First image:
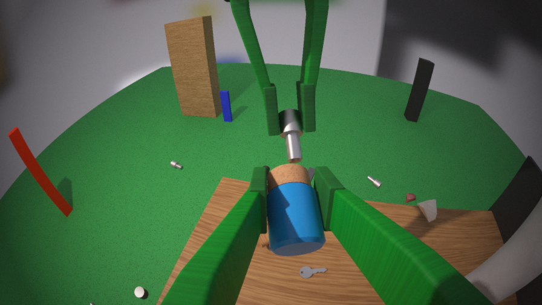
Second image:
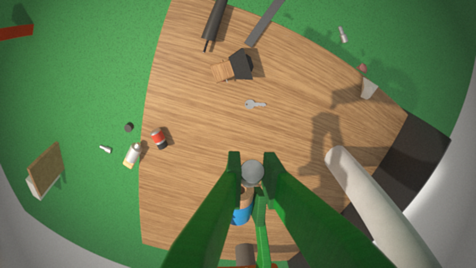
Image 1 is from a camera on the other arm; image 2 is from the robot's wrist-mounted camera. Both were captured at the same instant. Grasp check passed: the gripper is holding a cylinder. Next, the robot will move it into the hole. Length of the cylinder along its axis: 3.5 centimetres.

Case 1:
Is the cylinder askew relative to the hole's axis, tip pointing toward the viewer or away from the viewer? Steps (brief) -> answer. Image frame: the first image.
Tip at (295, 161)
30 mm back along its center line: (289, 120)
If it were straight, that would be at (289, 132)
The difference has a component of 14.1 px toward the viewer
At about 1.03 px/mm, that's 14.1 / 1.03 = 13.7 mm
Its back end leans asin(13.7 / 30) = 27° that way, so its tip points away from the viewer
=> away
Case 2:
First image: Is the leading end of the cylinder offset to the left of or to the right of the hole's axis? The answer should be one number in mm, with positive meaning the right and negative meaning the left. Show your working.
Tip at (295, 161), hole at (287, 176)
Gap along the axis ≈ 10.8 mm
Pushed straight in, it lands at (297, 174)
Its miss has a component of 9.9 px to the right
Scale that way ≈ 1.58 px/mm
Offset = 9.9 / 1.58 = 6.3 mm
=> 6.3
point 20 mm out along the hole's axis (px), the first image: (284, 153)
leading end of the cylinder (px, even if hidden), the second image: (247, 182)
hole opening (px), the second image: (239, 188)
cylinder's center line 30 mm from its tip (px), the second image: (251, 173)
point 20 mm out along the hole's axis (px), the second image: (240, 173)
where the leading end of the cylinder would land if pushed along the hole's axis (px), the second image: (246, 189)
